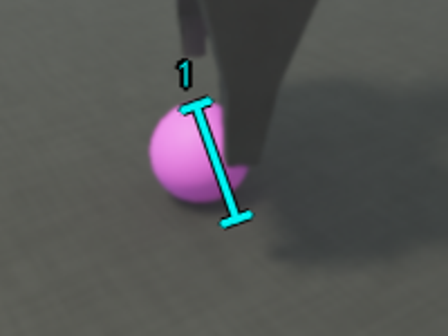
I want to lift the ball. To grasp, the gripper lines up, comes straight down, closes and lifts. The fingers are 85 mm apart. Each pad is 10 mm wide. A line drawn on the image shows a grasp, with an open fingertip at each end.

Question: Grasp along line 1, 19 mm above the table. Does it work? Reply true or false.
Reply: true
